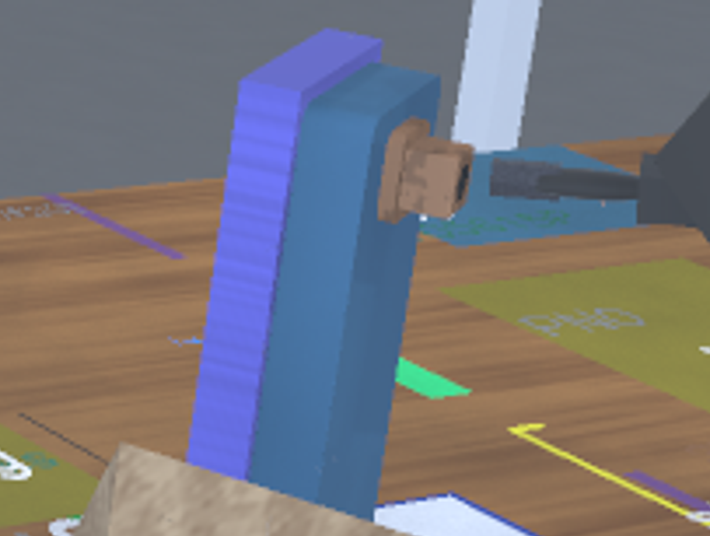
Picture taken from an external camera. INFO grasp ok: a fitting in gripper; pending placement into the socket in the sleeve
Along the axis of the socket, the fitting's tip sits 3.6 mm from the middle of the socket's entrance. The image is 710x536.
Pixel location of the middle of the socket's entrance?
(462, 182)
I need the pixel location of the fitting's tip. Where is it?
(491, 176)
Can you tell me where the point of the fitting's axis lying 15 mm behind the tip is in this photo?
(608, 185)
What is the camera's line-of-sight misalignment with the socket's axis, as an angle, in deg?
78 deg
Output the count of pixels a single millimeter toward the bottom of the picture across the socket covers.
7.6
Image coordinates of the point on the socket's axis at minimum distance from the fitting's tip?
(489, 188)
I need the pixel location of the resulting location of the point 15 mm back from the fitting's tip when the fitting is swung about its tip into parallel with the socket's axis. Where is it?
(604, 201)
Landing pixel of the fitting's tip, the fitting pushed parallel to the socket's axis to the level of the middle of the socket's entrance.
(464, 171)
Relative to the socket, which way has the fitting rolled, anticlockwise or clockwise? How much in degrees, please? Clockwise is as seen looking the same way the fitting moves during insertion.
Can't tell exactly from this view: probably between 12 deg clockwise and 29 deg anticlockwise. I'd look again from closer, or from another side.
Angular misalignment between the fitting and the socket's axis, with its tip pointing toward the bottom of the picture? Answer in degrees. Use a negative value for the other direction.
8
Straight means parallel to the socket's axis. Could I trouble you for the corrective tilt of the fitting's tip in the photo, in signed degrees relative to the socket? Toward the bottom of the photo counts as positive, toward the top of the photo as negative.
-8°
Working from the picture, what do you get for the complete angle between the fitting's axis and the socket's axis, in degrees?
12 deg
